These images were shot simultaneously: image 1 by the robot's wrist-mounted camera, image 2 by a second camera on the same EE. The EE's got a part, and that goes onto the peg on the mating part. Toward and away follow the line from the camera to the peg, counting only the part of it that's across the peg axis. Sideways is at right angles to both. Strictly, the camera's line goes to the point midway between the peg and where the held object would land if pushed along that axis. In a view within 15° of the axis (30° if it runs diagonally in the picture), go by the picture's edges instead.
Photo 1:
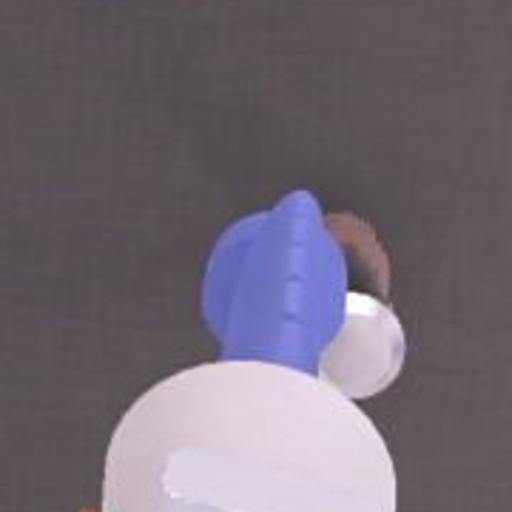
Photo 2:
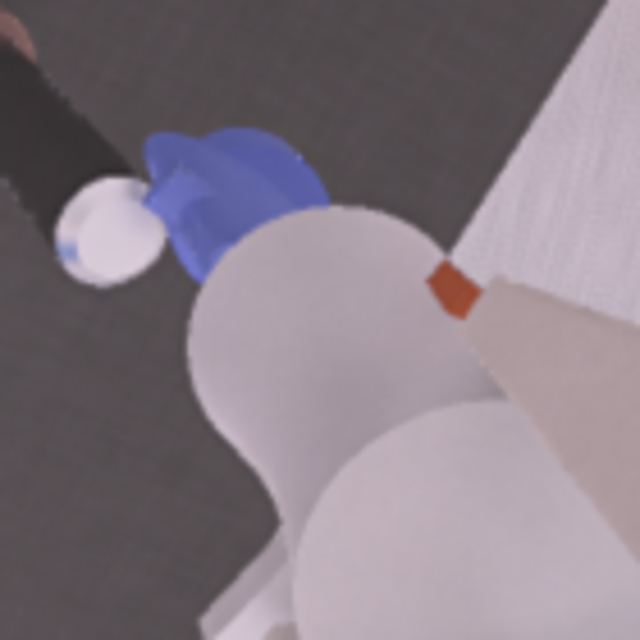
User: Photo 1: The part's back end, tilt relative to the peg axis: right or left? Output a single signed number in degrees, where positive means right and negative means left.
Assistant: -1

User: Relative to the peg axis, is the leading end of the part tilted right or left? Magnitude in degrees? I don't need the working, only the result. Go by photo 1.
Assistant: 1° right

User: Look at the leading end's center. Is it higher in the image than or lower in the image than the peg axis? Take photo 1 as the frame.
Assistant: Higher

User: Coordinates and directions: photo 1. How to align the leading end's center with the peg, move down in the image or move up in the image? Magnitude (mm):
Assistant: 11 mm down

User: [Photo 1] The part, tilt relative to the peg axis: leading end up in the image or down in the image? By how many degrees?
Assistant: 16° up

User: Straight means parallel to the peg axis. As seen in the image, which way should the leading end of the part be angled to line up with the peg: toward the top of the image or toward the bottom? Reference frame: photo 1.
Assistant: bottom
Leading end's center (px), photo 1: [277, 274]
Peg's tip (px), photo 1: [352, 350]
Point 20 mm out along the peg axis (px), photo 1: [359, 389]
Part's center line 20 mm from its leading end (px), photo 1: [267, 347]
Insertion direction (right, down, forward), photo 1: [0.08, -0.03, 1.00]
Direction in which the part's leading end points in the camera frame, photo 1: [0.10, -0.31, 0.95]
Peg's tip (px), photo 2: [118, 238]
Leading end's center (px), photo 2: [237, 201]
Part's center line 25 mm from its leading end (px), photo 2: [282, 269]
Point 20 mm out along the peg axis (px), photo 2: [183, 316]
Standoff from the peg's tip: 3 mm
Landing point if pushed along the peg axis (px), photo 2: [227, 192]
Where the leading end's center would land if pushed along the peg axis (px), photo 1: [278, 271]

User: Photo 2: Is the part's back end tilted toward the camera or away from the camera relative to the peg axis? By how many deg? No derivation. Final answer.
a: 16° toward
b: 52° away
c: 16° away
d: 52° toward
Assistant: a
